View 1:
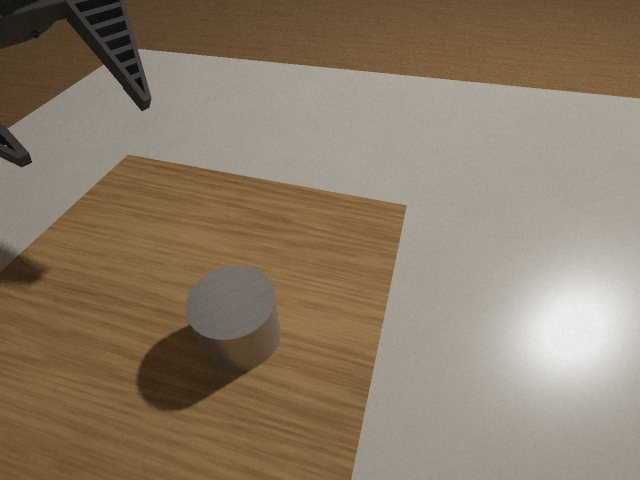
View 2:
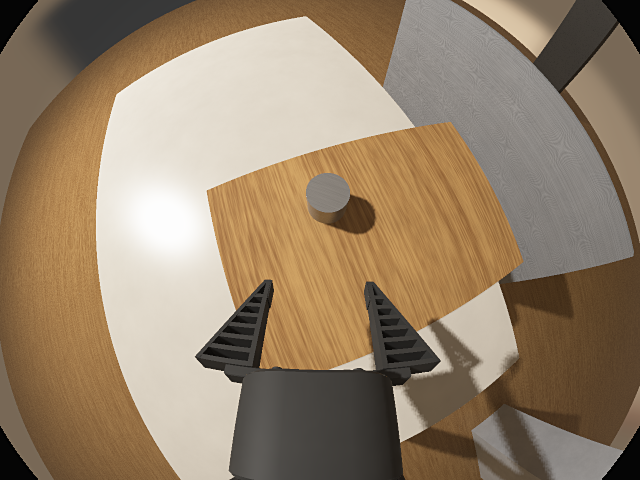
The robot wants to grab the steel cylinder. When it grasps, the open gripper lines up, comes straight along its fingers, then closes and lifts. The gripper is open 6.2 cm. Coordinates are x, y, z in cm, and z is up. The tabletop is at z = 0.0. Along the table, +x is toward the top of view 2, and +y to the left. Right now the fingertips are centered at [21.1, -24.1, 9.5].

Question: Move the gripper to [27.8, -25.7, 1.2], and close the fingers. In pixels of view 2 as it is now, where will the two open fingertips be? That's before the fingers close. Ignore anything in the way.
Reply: [305, 226] and [362, 227]

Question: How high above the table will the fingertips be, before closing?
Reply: 1.2 cm

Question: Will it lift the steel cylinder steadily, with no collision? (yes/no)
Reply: no

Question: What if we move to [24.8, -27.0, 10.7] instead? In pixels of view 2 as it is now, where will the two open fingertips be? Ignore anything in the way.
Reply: [316, 227] and [407, 229]

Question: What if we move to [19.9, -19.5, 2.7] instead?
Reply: [241, 299] and [303, 303]

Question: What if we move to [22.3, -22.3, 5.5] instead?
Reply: [262, 273] and [334, 275]

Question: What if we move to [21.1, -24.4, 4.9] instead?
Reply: [287, 287] and [358, 288]
